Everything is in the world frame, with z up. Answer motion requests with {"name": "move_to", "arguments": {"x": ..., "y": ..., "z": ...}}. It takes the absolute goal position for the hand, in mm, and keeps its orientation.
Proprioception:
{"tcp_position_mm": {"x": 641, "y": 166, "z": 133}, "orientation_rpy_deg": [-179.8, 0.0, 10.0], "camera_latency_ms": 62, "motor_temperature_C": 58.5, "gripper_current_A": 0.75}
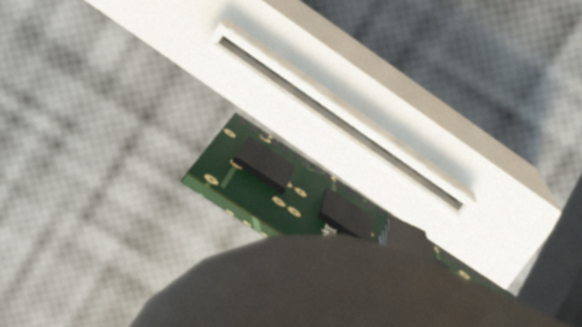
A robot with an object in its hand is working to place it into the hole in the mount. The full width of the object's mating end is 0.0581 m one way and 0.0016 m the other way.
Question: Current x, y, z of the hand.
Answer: {"x": 641, "y": 166, "z": 133}
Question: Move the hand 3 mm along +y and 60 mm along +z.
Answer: {"name": "move_to", "arguments": {"x": 641, "y": 169, "z": 193}}
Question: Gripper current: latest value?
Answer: 0.75 A
